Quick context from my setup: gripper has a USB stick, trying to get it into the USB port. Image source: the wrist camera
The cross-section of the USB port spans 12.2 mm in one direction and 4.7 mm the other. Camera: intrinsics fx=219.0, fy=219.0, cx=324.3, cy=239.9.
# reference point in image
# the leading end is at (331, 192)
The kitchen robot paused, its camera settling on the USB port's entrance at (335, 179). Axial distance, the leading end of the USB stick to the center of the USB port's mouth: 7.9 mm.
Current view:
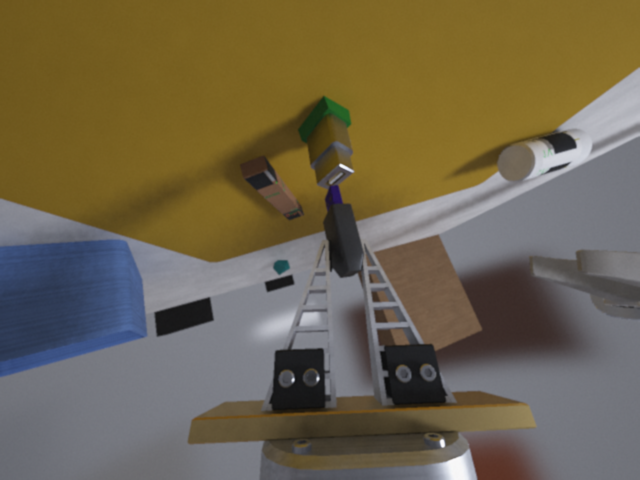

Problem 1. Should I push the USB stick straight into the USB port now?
No. Swing the USB stick's back end 2° left, pivoting on its leading end. Roll it 27° clockwise, as seen from its back end. Shift the USB stick 3 mm right and 1 mm away from the camera. Then push it straight in.

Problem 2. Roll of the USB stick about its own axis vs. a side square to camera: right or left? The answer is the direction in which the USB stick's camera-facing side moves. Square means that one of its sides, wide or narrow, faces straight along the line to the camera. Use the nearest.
right

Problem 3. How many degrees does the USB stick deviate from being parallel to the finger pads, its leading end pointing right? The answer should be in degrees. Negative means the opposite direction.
-9

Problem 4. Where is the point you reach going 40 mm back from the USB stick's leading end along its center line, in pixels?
(349, 268)

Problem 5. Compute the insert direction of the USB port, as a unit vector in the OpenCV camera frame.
[-0.14, -0.91, 0.38]

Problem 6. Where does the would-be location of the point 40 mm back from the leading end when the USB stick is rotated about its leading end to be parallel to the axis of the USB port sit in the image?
(345, 268)

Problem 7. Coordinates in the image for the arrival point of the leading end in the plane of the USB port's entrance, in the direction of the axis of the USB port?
(328, 179)

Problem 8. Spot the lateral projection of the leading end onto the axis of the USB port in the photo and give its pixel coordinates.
(337, 191)

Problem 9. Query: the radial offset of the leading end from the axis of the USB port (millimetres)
3 mm
